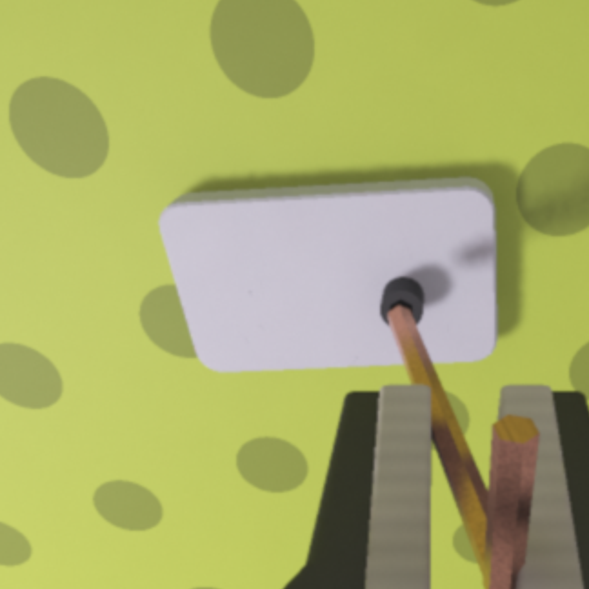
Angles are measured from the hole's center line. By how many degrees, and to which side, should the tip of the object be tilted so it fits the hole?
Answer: 15° to the right
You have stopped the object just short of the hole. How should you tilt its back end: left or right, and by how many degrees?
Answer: Left, 15°
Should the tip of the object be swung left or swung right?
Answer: It should be swung right.
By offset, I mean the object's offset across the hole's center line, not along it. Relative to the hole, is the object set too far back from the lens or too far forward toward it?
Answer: Too far forward toward the lens, 2.2 mm.
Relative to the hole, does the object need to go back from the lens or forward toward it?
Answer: Back from the lens, 2.2 mm.
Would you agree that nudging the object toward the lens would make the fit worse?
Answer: Yes
